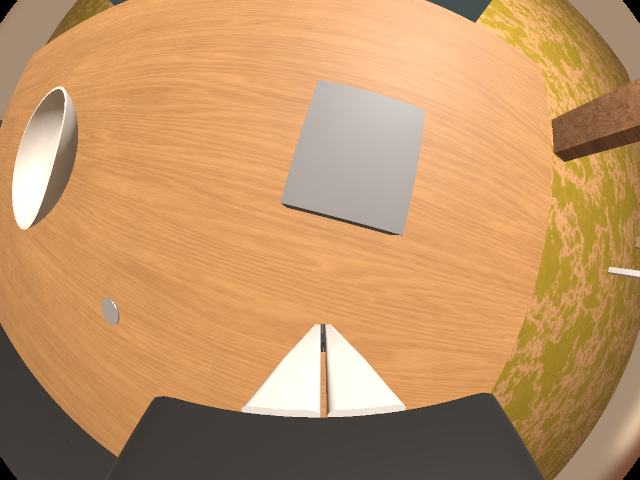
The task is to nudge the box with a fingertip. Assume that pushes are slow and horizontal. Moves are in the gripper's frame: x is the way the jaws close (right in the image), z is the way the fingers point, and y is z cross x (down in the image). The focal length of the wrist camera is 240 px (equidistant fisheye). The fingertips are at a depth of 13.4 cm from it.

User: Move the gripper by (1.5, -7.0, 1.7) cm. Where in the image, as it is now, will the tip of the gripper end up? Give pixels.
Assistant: (349, 203)

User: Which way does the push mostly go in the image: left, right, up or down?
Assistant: up

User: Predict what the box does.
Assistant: It slides along with almost no turn.

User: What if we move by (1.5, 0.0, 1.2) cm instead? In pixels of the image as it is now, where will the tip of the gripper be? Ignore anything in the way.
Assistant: (347, 317)
